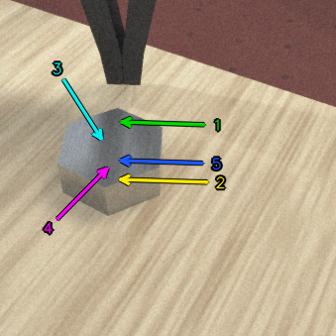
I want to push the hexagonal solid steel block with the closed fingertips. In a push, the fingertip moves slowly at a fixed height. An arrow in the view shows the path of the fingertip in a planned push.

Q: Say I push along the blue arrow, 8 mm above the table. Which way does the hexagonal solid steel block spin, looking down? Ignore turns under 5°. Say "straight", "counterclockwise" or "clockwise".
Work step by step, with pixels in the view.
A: The push goes from (202, 163) to (121, 160).
In the view, it goes mostly left.
The center of mass is at (113, 159).
The push's line passes through the center of mass.
Pushing left, through the center of mass, slides it with almost no turn.
Answer: straight
